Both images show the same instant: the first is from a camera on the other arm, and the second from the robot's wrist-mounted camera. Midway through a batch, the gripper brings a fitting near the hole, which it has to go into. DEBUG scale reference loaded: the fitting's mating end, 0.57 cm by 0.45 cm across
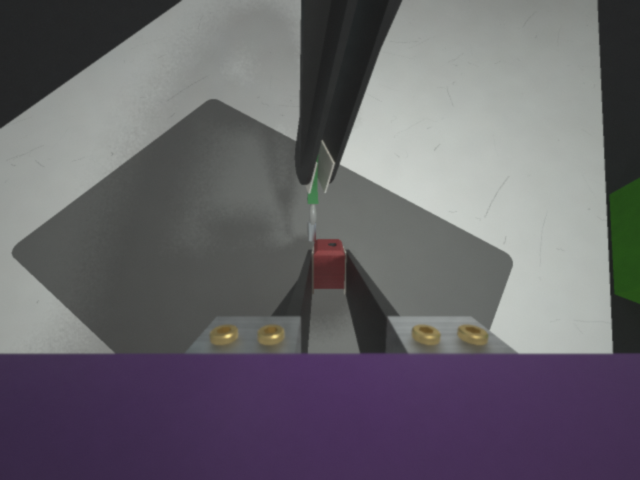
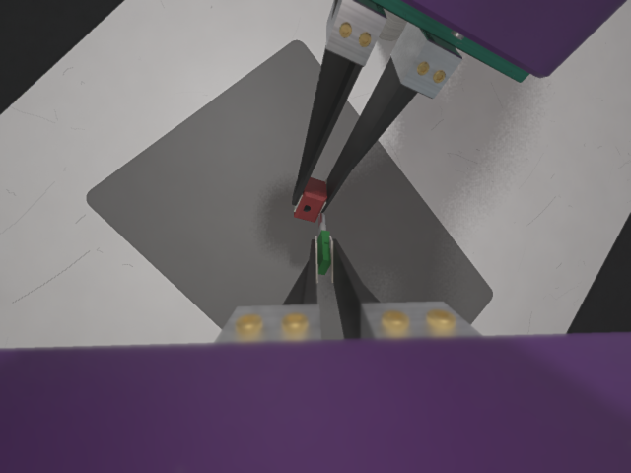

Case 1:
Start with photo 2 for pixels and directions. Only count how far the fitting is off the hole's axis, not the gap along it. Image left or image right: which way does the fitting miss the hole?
Image right

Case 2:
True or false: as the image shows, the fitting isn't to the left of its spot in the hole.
True

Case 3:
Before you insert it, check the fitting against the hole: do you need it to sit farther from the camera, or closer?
Closer

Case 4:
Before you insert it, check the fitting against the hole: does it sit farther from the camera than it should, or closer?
Farther
